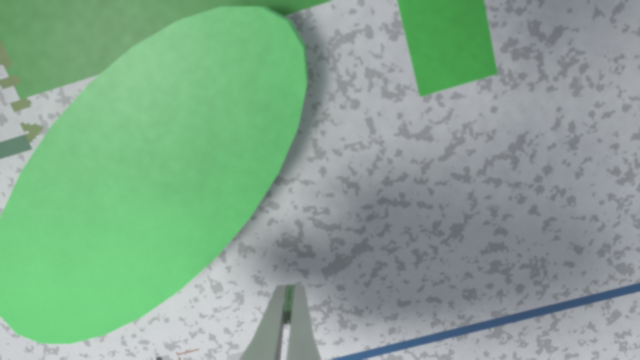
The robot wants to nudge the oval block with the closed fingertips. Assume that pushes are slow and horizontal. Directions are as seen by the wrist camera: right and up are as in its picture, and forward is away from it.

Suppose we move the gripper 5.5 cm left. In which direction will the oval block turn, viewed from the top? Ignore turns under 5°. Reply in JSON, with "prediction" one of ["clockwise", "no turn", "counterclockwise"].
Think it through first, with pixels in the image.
The push goes from (290, 290) to (118, 291).
In the image, it goes mostly left.
The center of mass is at (146, 185). Projected to the push's height, it's at (142, 189).
The push's line passes below the center of mass.
Pushing left, below the center of mass, turns it clockwise.
Answer: {"prediction": "clockwise"}
